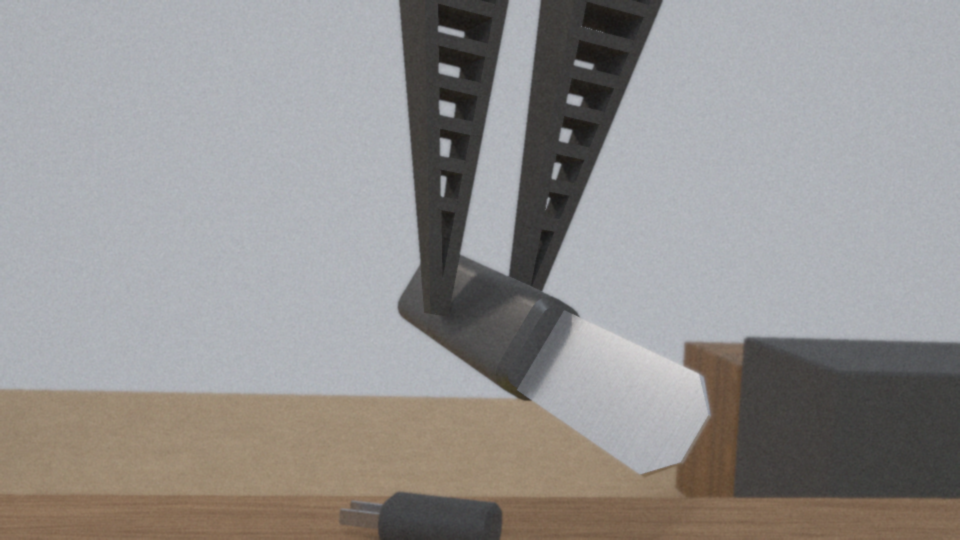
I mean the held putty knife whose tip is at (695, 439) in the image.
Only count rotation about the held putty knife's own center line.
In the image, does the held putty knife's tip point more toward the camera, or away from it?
Toward

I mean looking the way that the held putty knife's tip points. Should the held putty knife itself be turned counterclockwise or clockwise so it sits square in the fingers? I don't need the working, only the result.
Clockwise
